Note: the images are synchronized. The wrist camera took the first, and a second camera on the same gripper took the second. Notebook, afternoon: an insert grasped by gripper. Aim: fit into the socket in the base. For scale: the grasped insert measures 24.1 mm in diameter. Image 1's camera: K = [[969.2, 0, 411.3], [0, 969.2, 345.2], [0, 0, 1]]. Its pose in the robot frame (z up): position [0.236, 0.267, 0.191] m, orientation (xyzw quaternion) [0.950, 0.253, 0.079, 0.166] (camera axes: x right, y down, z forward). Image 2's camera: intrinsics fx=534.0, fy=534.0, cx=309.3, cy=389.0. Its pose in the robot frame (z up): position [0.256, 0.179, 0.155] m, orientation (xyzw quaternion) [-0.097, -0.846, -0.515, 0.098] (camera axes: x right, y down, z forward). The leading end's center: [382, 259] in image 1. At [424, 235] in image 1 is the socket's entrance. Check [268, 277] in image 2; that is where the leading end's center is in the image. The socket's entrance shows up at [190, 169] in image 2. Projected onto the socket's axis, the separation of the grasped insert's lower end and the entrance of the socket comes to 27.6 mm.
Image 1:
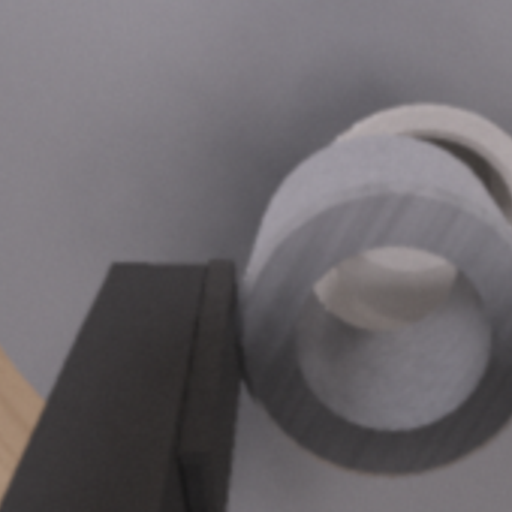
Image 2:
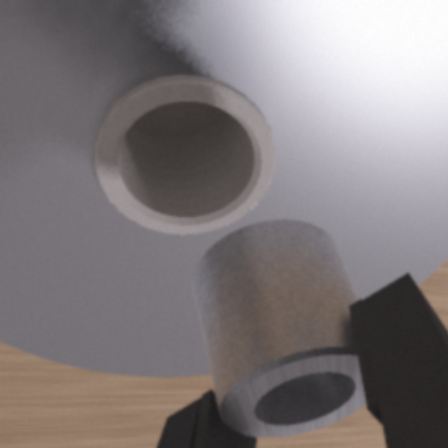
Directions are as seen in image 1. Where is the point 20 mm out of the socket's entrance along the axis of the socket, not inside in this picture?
[439, 282]
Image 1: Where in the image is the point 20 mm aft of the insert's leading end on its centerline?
[392, 329]
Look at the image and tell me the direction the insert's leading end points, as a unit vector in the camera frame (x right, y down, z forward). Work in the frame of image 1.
[-0.07, -0.36, 0.93]
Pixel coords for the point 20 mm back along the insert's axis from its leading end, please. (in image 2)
[300, 383]
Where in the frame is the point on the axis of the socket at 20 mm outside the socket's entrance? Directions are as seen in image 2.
[210, 250]
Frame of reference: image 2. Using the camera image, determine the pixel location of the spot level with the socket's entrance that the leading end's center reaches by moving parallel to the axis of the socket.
[233, 163]
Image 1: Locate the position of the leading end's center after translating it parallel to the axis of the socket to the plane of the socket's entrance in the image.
[374, 198]
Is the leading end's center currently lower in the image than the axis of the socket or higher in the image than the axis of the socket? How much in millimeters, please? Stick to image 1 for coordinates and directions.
Higher, 5 mm
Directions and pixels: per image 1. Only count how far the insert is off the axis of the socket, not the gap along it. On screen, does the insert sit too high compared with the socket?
Yes
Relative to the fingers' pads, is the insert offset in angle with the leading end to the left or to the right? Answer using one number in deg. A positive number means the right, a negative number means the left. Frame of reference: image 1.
0
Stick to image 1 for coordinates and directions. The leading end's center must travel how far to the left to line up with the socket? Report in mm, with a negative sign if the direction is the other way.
-6
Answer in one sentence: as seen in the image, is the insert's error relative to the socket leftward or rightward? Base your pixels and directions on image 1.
Its error is leftward.
